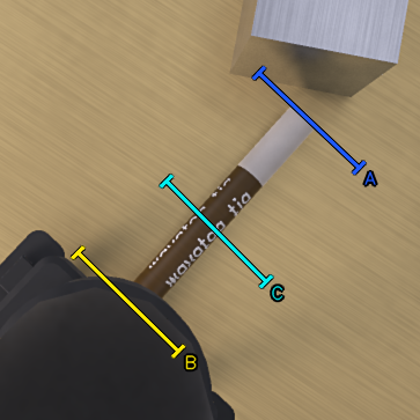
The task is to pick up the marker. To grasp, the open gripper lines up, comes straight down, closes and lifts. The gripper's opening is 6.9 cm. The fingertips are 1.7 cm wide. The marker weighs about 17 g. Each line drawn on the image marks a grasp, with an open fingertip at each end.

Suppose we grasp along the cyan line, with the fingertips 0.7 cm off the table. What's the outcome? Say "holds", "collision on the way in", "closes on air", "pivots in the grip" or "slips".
holds
